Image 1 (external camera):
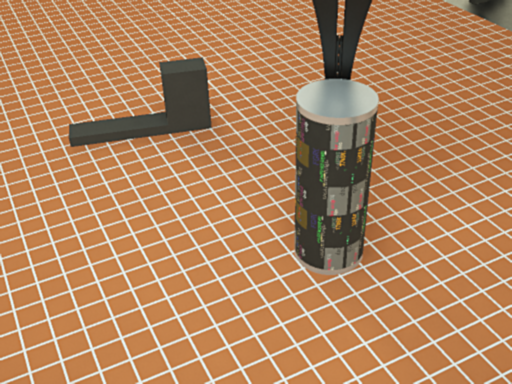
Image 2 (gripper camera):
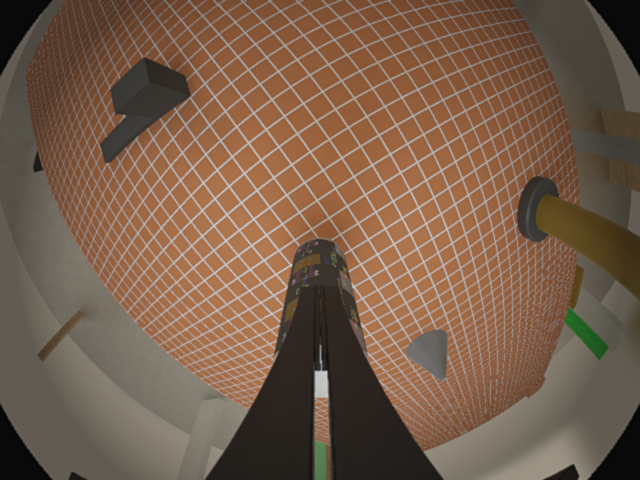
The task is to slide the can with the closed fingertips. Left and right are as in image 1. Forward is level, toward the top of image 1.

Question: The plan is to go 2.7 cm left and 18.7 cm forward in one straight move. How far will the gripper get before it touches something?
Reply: All the way
